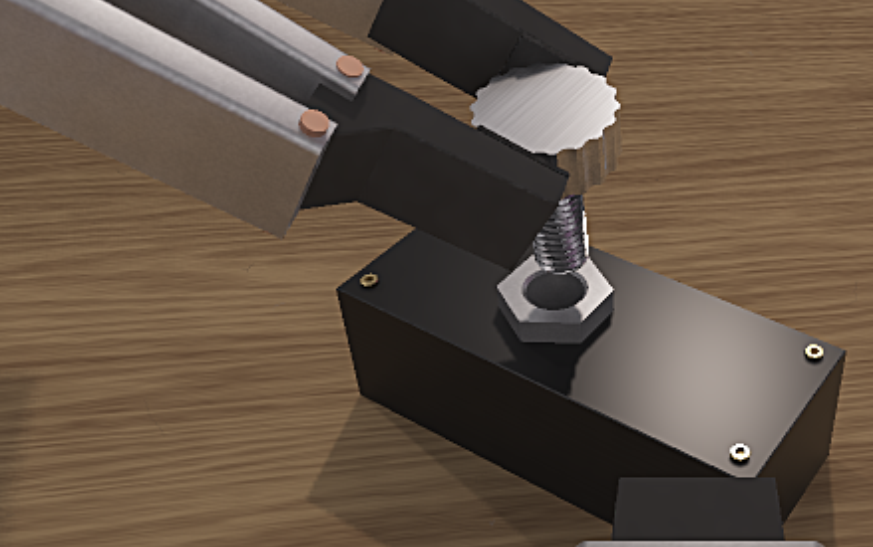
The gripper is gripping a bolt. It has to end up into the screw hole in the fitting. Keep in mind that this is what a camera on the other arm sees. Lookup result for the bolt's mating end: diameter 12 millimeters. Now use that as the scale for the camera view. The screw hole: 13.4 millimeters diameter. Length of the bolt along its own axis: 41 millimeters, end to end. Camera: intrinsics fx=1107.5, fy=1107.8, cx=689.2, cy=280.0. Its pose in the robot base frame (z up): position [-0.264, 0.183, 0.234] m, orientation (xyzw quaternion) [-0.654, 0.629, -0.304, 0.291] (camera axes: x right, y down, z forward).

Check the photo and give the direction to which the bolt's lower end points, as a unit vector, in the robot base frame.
[0.12, -0.03, -0.99]
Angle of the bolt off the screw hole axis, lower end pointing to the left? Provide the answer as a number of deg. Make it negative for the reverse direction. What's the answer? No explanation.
-2
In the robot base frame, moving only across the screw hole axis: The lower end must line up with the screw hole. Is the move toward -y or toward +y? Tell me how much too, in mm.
2 mm +y
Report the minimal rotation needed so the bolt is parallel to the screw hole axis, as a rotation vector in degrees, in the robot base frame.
[1, 7, 0]
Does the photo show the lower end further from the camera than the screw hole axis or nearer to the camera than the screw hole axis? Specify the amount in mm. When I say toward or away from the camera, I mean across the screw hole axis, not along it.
0 mm
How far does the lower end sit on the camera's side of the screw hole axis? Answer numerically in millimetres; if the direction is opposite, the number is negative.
0
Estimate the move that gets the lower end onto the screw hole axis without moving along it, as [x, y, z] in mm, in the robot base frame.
[0.1, 2.0, 0.0]
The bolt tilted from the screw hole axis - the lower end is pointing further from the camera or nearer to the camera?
Further
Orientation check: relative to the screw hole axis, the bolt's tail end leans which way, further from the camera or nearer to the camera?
Nearer
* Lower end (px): (562, 256)
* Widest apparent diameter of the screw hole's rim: 60 px
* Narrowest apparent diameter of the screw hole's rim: 38 px
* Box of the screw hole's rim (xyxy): [525, 269, 584, 307]
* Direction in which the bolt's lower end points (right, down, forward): [0.00, 0.68, 0.73]
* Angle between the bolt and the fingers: 60 degrees
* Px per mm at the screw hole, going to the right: 4.5
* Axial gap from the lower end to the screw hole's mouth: 9 mm
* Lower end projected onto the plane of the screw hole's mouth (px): (563, 288)
